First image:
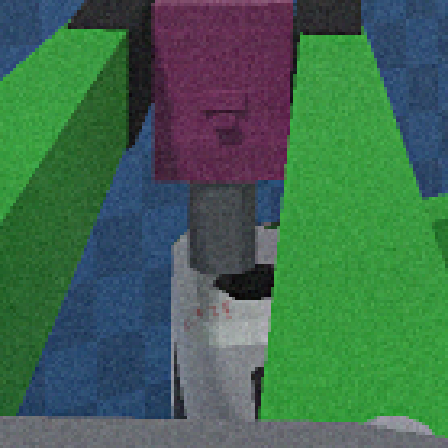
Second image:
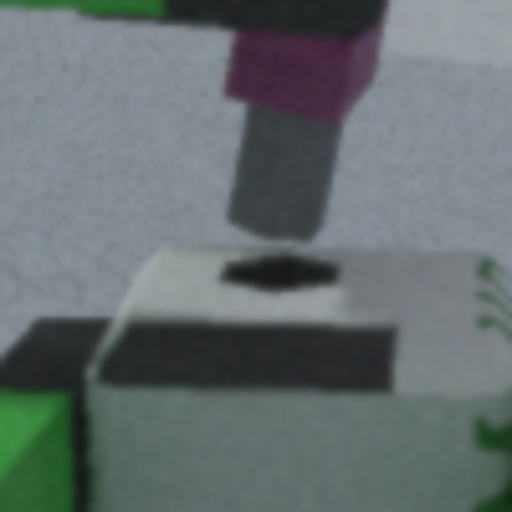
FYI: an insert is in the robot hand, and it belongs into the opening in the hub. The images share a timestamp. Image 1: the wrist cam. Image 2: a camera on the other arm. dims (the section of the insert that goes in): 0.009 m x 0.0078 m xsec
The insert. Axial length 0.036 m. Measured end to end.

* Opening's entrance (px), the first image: (254, 281)
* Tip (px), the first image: (222, 267)
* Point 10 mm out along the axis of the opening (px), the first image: (255, 212)
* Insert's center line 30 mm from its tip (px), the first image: (223, 42)
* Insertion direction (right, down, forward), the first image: [-0.03, 0.98, 0.19]
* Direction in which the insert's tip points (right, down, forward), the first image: [0.00, 1.00, 0.01]
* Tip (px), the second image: (274, 226)
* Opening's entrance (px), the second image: (280, 273)
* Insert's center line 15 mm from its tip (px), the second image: (306, 60)
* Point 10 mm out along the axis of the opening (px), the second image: (280, 159)
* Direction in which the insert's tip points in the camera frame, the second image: [-0.21, 0.94, 0.26]
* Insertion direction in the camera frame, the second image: [-0.03, 0.96, 0.26]
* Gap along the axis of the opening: 2.8 mm
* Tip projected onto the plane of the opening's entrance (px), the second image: (274, 258)
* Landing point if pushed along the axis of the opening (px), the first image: (222, 286)
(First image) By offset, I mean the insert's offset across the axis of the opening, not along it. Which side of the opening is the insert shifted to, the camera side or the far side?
The camera side, 1.4 mm.
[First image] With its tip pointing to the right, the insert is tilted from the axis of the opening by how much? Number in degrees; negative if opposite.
1
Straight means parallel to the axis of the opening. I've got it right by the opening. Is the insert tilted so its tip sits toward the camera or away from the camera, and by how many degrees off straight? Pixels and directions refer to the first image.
Tip toward the camera, 11°
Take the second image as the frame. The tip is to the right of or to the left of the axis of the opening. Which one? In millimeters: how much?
Left, 0.5 mm
